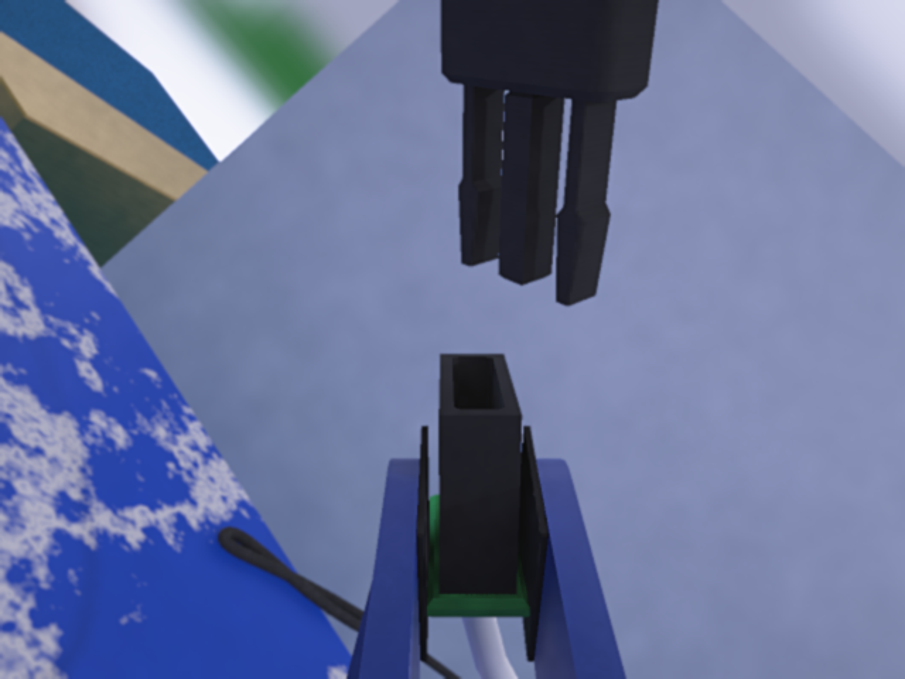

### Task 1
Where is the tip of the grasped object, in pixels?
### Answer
[524, 278]
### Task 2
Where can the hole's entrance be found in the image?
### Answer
[475, 380]
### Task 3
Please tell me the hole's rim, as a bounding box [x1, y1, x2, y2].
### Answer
[451, 356, 505, 409]
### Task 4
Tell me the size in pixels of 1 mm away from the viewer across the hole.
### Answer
2.7
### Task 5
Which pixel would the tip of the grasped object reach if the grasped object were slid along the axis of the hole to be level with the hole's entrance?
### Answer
[521, 379]
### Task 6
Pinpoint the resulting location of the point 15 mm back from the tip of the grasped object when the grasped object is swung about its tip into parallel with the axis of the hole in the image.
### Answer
[529, 142]
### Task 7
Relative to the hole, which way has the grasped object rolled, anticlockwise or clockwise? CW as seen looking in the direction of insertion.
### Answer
Anticlockwise
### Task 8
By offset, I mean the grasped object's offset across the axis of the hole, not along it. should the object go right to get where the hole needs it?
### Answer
no
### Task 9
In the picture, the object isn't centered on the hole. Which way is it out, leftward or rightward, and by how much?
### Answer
Rightward, 5.5 mm
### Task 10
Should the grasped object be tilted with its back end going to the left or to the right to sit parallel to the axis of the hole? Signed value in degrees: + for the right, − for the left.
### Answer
-1
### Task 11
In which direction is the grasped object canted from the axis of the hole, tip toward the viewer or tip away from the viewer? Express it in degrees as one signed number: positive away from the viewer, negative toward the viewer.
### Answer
+12
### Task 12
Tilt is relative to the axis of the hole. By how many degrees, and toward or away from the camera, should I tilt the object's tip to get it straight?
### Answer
12 degrees, toward the camera.
